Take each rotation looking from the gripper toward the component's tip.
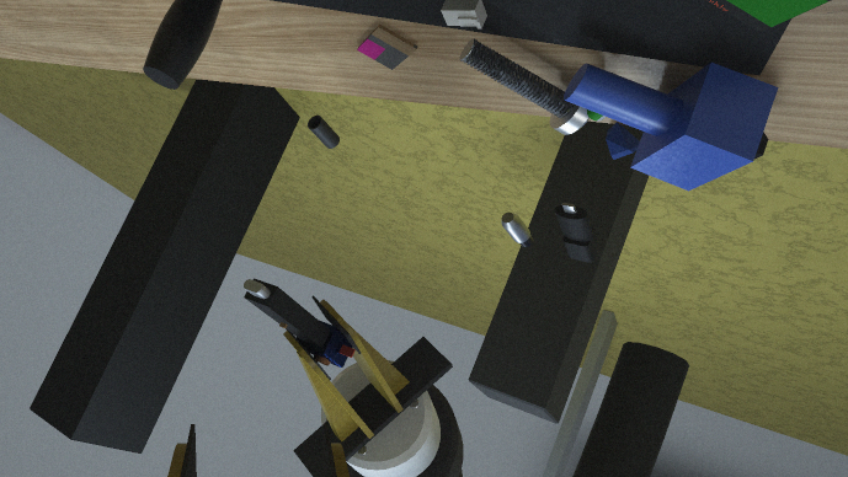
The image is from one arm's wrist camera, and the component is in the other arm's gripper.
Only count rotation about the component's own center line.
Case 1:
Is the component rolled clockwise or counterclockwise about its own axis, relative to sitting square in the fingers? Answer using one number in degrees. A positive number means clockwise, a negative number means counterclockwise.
22
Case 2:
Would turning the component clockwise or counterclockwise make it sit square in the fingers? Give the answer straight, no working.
Counterclockwise
